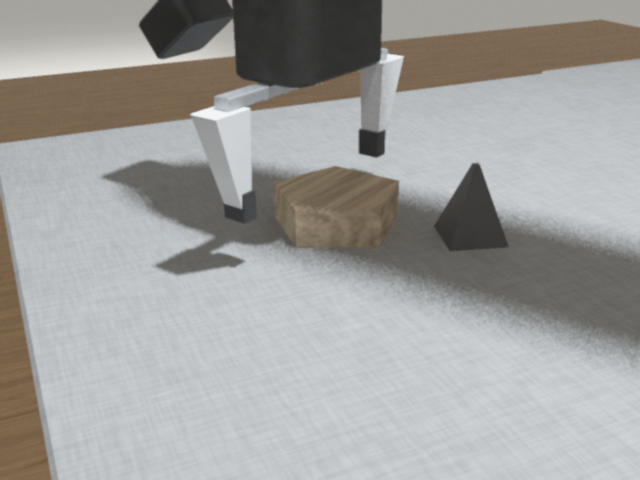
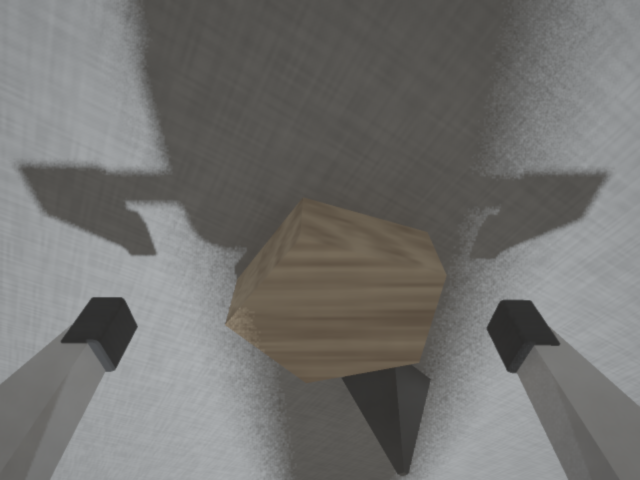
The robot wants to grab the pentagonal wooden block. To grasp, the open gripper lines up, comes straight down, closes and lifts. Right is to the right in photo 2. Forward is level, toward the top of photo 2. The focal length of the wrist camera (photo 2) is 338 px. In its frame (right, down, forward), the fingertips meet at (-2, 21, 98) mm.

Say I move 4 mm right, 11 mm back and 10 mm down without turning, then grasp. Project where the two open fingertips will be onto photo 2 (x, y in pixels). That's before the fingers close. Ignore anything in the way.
(168, 312) and (480, 314)

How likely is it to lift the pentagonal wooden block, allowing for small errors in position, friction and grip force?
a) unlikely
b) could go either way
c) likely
c

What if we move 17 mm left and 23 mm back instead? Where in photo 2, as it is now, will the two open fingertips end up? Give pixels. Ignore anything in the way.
(103, 358) and (419, 359)

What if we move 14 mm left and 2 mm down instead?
(86, 307) and (441, 310)
